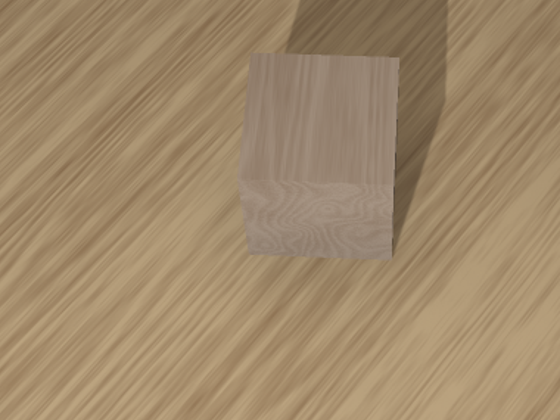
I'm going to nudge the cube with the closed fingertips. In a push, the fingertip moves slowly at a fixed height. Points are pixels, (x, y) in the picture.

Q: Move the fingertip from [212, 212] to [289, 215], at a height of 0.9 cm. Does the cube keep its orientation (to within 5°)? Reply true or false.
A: false
